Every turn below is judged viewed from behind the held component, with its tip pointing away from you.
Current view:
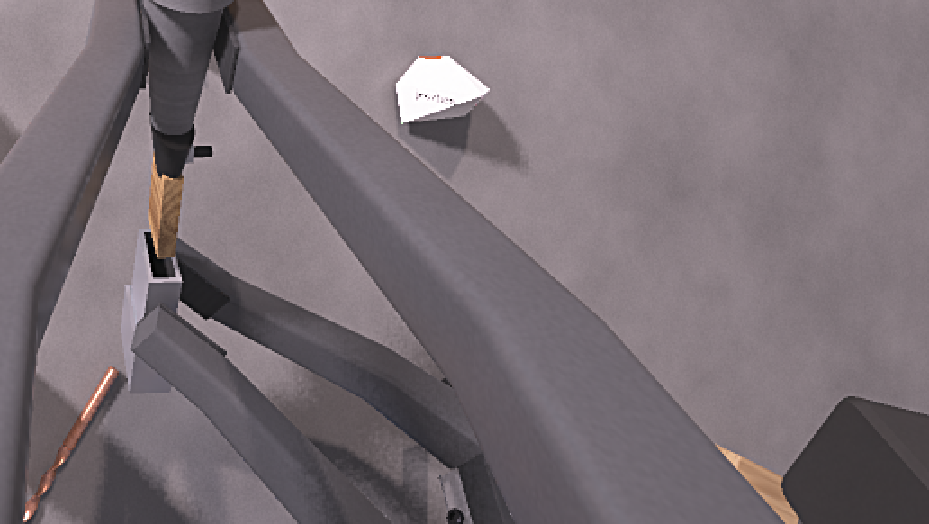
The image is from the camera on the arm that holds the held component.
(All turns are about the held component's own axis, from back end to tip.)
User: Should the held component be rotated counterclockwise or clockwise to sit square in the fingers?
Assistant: clockwise
